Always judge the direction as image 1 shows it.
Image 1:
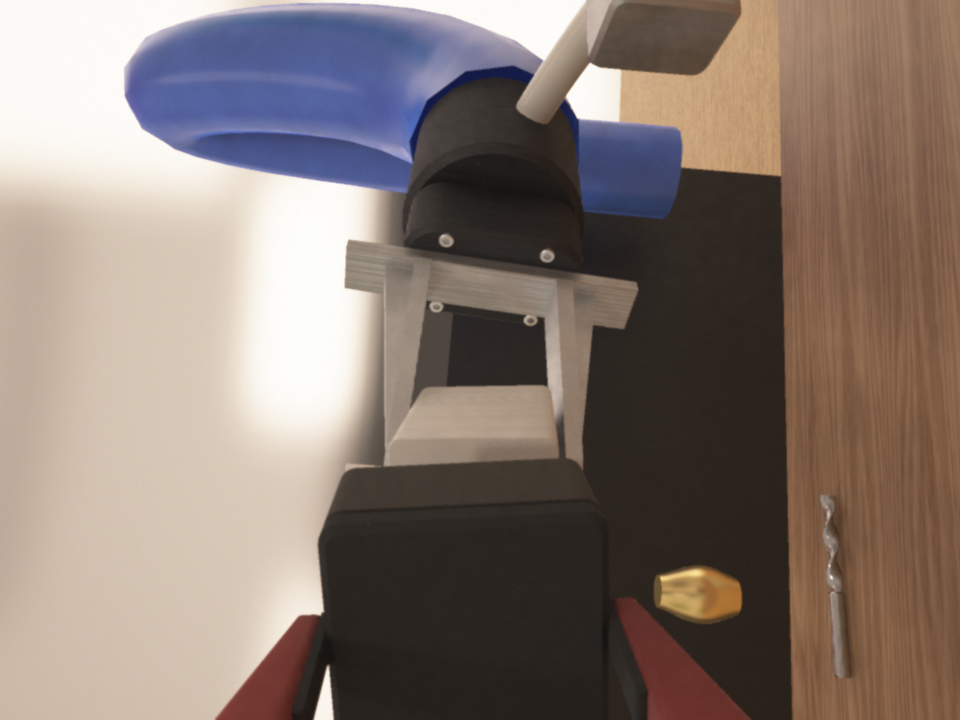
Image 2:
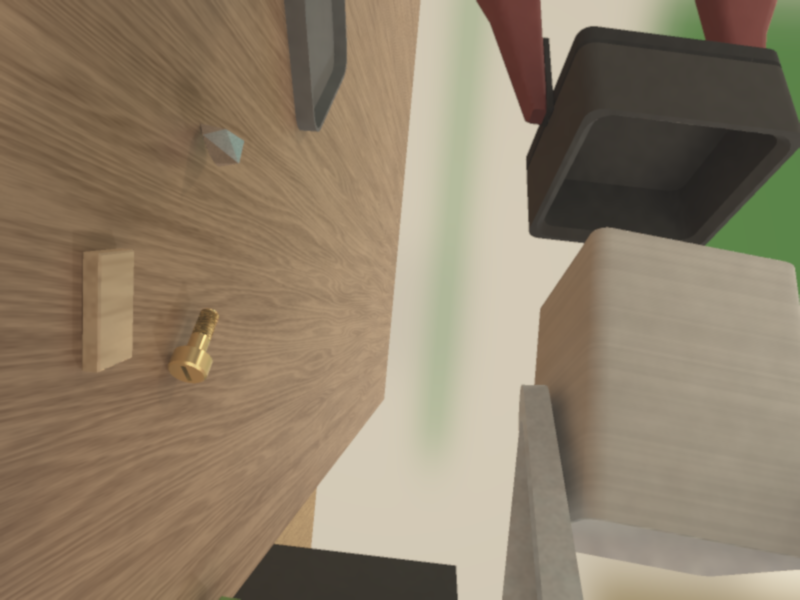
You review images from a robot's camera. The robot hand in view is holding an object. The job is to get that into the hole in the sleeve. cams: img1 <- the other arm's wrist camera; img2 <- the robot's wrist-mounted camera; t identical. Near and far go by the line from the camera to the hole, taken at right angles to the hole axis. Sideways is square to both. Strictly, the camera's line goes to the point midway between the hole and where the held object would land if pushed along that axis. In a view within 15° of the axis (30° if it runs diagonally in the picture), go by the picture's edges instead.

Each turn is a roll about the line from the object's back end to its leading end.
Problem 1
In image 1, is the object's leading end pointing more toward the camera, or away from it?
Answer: Toward
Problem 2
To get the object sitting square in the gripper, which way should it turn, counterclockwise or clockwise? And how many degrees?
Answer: Clockwise, 10°
